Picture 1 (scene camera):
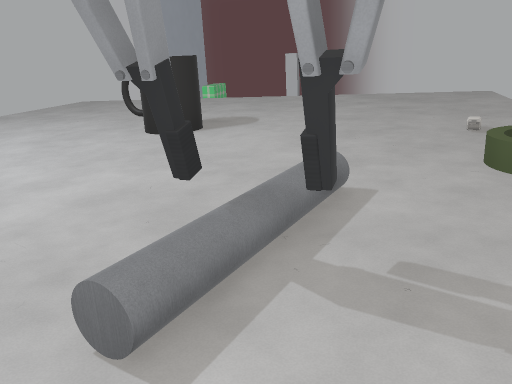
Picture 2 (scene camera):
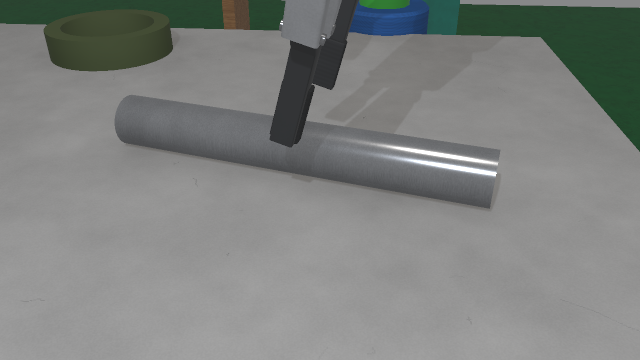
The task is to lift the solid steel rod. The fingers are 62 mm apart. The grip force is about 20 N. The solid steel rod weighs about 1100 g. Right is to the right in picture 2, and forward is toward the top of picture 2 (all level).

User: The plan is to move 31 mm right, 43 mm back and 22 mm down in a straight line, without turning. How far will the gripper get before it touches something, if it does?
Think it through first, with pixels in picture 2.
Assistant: Path of the gripper's tip: (305, 107) to (370, 187)
Height above the table: 37 mm to 16 mm
After 38 mm, a finger hits the solid steel rod at (369, 134).
Answer: About 38 mm
